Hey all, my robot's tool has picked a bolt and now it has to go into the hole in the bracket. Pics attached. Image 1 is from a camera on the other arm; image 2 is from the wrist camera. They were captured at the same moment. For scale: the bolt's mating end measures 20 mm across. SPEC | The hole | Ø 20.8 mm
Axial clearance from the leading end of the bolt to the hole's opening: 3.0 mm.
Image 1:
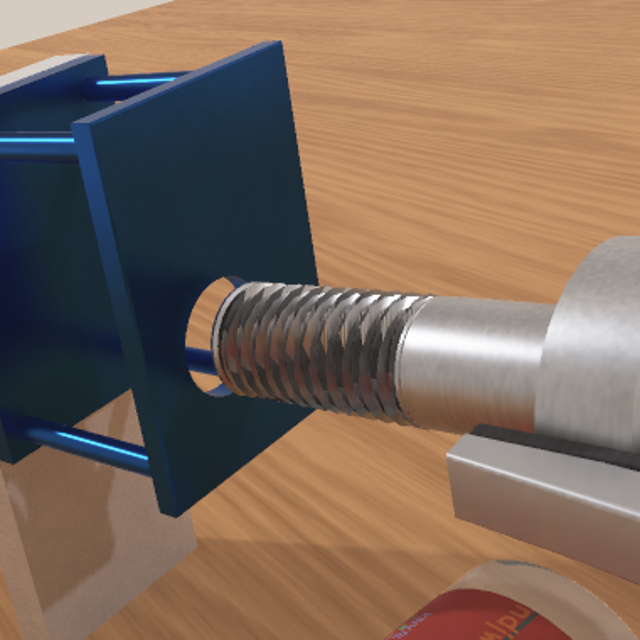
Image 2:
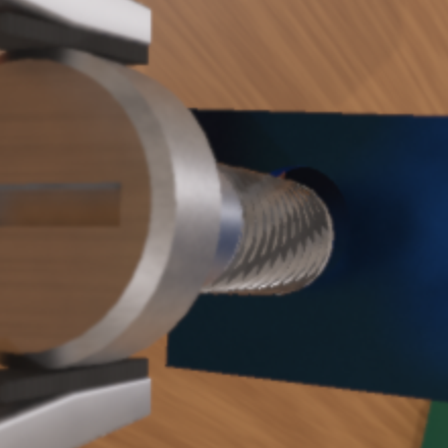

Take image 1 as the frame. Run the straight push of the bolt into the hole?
Not yet. Tilt the bolt's tail end 4° further from the camera, pivoting on its tip. Shift the bolt 2.2 mm nearer to the camera. Then slide it straight in.
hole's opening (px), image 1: x=226, y=336
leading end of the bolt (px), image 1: x=248, y=338
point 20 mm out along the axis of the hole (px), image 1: x=324, y=352
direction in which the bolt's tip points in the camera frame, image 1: [-0.63, -0.11, 0.77]
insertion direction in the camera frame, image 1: [-0.68, -0.14, 0.72]
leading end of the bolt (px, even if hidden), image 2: x=282, y=236
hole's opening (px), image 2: x=295, y=225
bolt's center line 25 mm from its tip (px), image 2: x=218, y=229
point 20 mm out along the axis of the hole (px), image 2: x=239, y=224
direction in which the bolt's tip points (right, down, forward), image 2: [0.35, 0.05, 0.94]
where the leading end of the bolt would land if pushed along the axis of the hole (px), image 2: x=290, y=236
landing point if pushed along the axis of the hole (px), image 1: x=234, y=335
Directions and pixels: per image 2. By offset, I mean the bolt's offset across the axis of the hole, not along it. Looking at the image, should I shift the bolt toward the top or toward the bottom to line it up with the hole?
Shift it toward the top of the image.
